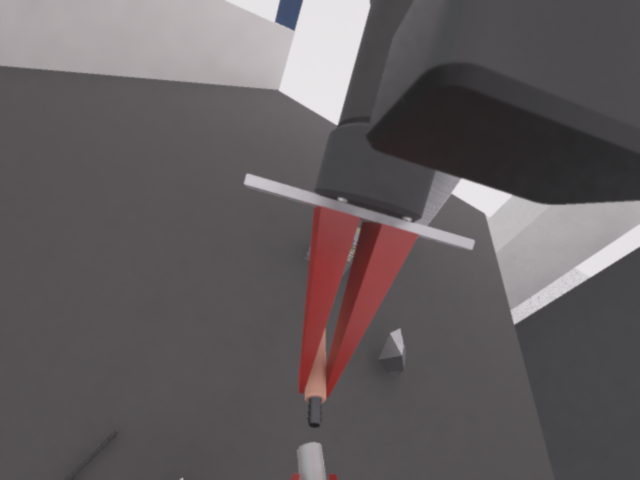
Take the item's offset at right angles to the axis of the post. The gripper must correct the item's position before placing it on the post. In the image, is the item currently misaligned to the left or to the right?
To the left

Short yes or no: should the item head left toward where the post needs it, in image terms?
No

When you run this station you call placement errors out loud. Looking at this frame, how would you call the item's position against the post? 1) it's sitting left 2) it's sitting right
1

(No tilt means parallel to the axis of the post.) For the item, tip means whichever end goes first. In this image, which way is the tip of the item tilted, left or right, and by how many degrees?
Left, 11 degrees

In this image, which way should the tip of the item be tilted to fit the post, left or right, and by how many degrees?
Right, 11 degrees

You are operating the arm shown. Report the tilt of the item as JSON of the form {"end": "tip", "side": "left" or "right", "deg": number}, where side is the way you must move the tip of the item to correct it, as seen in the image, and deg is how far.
{"end": "tip", "side": "right", "deg": 11}
